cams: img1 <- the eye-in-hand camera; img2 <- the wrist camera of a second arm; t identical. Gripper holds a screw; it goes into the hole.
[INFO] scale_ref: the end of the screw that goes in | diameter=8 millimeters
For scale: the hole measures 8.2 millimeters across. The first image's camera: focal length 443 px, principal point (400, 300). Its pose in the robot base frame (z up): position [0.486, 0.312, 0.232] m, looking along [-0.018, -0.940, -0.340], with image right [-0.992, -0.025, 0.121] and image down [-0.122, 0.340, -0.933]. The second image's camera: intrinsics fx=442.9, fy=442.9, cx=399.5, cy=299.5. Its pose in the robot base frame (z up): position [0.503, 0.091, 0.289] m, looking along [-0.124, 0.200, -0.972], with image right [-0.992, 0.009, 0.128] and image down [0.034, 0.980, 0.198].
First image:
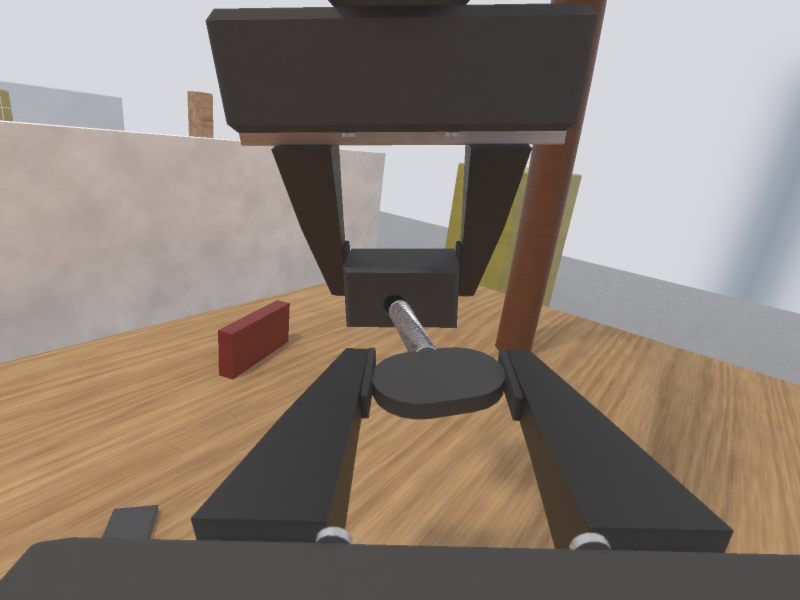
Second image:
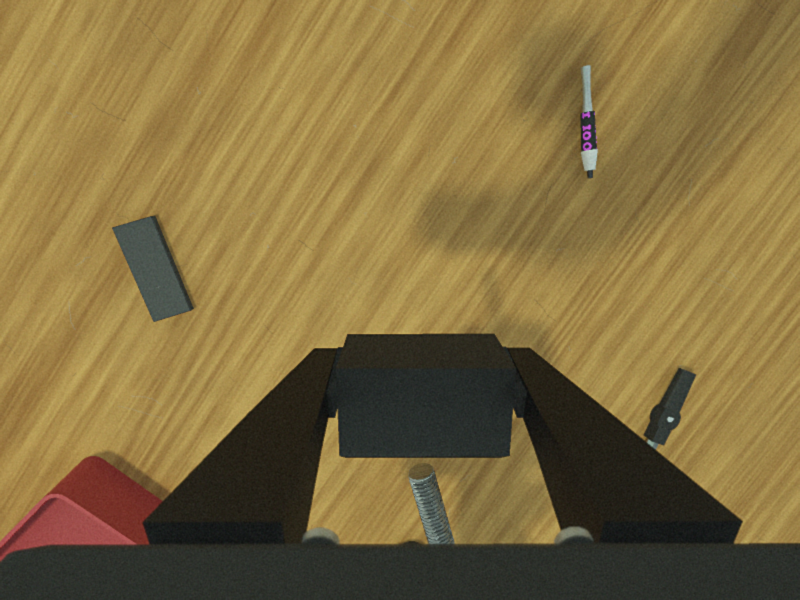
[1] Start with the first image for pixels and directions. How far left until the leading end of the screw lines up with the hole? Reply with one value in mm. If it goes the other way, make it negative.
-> 2
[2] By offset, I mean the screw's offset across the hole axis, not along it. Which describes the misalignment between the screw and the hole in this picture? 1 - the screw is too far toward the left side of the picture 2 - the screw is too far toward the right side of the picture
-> 2
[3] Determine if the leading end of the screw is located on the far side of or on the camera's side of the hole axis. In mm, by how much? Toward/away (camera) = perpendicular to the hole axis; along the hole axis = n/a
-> Camera's side, 4 mm
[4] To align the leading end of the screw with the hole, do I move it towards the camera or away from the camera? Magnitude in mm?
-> Away, 4 mm
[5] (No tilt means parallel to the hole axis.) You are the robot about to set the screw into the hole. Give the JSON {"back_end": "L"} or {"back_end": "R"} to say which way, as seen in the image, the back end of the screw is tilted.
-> {"back_end": "R"}
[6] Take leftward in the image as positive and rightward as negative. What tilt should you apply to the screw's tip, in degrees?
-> -15°
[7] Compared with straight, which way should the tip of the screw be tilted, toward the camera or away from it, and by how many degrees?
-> Toward the camera, 2°
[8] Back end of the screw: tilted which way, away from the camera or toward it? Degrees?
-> Toward the camera, 2°
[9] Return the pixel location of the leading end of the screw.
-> (399, 310)
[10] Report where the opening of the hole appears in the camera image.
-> (394, 306)
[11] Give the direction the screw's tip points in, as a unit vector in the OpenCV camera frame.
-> [-0.22, -0.38, 0.90]
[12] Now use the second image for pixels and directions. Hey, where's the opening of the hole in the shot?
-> (412, 429)
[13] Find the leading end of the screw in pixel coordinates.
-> (420, 471)
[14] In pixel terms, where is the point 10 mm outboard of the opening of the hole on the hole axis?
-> (412, 459)
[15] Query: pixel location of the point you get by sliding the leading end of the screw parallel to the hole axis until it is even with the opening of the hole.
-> (421, 436)
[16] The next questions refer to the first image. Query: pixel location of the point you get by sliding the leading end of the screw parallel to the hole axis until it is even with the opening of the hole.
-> (400, 297)
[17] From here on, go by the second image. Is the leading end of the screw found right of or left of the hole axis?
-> Right
